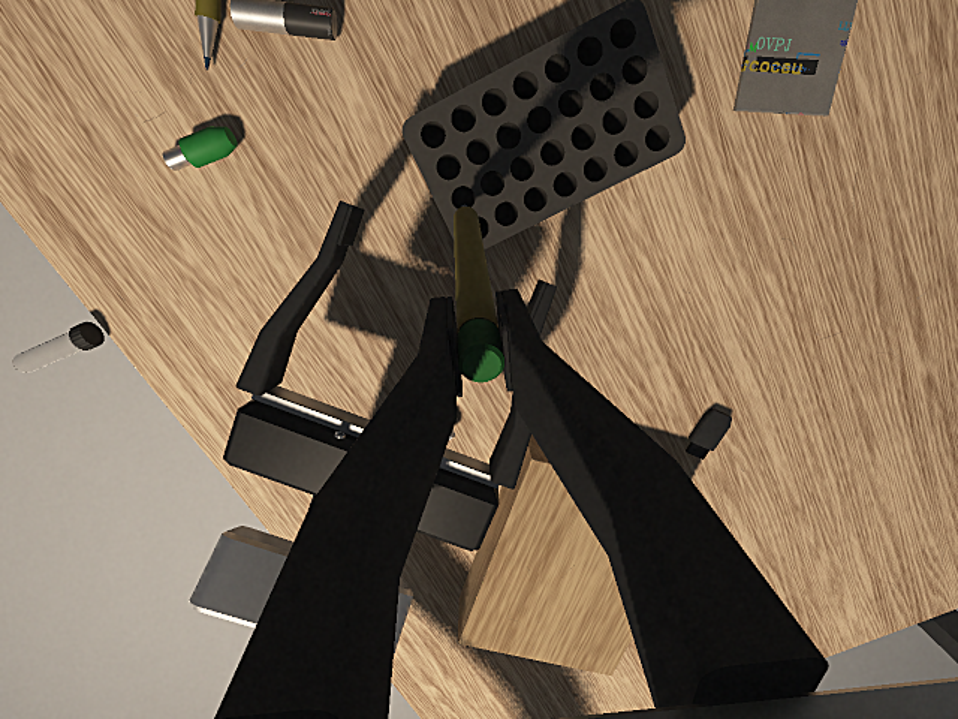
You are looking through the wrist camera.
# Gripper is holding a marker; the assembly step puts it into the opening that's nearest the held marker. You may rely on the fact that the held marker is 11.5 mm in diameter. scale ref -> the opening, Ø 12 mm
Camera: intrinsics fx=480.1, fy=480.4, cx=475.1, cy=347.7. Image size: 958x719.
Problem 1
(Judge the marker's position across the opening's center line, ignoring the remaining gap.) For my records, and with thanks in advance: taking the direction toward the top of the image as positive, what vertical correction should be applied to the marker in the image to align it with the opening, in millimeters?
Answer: +3.1 mm
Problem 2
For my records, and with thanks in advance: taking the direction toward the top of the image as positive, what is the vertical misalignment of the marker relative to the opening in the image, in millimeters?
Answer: -3.1 mm
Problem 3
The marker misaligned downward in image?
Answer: Yes
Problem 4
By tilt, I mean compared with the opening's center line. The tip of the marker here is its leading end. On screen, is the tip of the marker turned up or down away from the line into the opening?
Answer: up
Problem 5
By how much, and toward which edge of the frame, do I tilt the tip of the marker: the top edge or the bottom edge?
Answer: 13° toward the bottom edge
